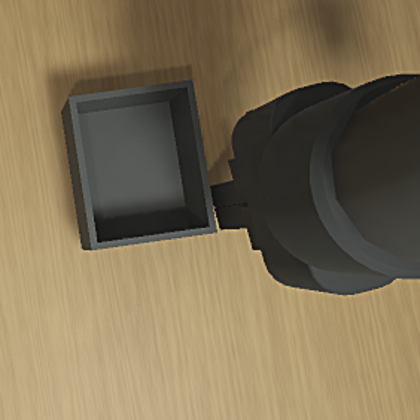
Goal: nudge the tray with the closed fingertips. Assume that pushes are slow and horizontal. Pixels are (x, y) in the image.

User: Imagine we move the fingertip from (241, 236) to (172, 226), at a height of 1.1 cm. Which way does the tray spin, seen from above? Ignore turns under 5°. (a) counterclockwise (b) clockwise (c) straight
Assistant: b
